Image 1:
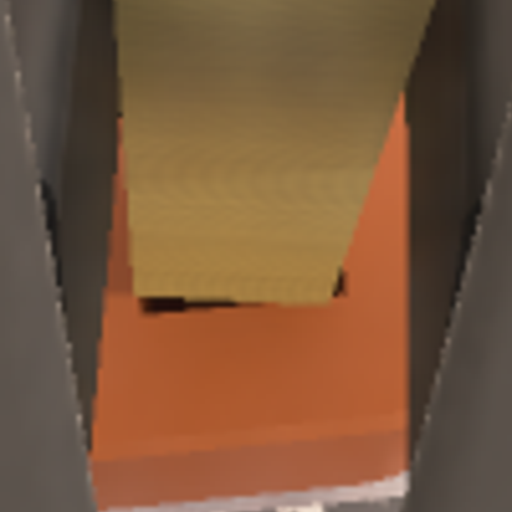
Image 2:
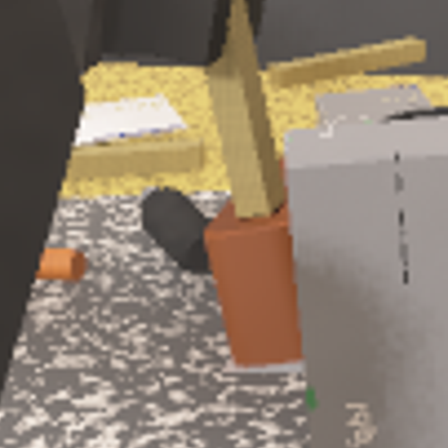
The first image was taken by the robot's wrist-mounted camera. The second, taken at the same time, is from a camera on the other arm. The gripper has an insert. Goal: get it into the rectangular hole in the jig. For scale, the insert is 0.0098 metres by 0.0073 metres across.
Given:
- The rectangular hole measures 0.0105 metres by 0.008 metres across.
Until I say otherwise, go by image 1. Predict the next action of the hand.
Turn the insert 9° anticlockwise, as seen from its tail end. Then slide it straight in.
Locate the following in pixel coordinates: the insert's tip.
[234, 229]
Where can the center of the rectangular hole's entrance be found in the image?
[235, 227]
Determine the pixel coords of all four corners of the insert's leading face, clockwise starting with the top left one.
[141, 154], [332, 164], [328, 305], [133, 295]
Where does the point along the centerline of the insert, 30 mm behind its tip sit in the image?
[254, 71]
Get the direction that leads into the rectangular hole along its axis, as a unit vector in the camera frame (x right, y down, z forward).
[0.04, 0.28, 0.96]
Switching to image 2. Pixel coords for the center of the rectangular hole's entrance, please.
[263, 209]
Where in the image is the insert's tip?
[262, 207]
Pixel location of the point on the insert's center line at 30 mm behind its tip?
[231, 67]
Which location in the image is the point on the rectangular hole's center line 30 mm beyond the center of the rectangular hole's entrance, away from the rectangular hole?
[232, 68]
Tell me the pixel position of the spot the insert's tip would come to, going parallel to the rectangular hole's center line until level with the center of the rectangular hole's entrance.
[262, 209]
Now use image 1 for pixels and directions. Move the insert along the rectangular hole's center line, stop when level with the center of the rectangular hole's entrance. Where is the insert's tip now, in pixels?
[234, 230]
